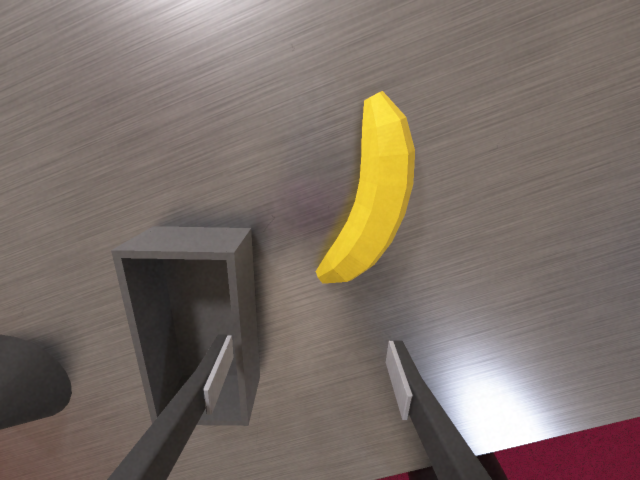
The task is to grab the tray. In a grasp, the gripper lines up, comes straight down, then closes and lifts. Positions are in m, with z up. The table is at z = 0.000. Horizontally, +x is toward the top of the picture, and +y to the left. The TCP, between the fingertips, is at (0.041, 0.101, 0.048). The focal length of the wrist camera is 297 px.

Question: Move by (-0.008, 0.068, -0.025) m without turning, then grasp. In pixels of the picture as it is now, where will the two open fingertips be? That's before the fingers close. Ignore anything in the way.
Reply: (132, 328) and (264, 332)

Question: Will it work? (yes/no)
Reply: yes
